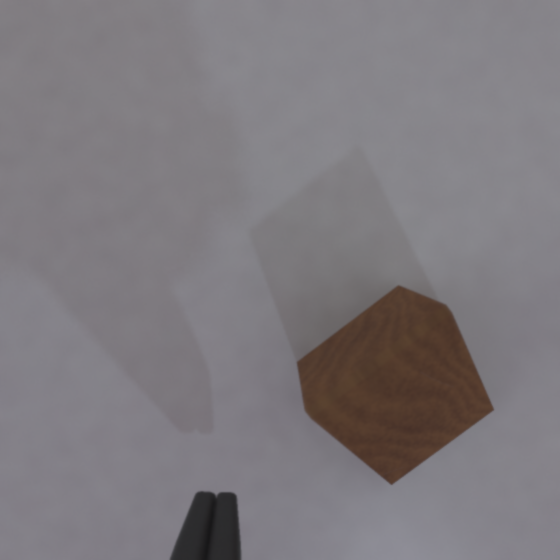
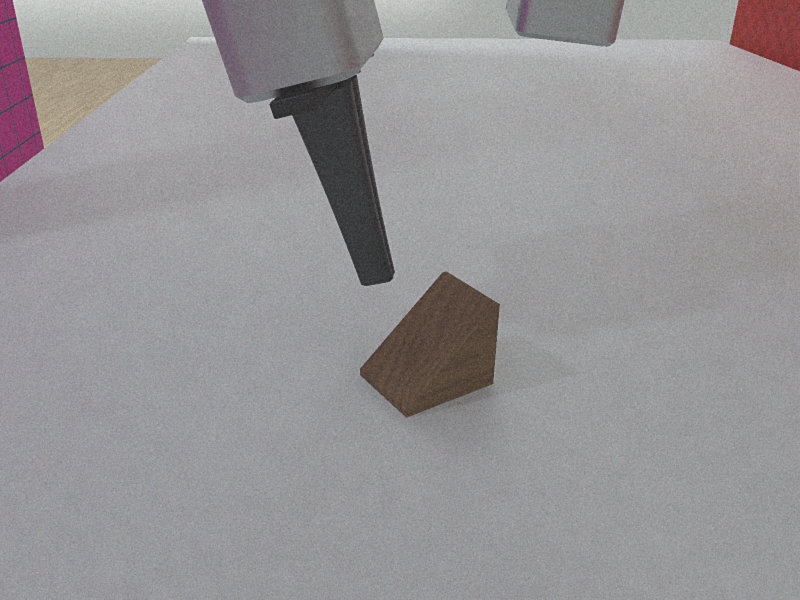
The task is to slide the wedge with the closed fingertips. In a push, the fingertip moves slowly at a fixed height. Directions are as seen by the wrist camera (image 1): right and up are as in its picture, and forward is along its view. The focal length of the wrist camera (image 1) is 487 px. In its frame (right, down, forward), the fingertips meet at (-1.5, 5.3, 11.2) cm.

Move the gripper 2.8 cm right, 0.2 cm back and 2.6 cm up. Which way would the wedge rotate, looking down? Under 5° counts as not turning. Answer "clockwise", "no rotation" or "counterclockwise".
clockwise
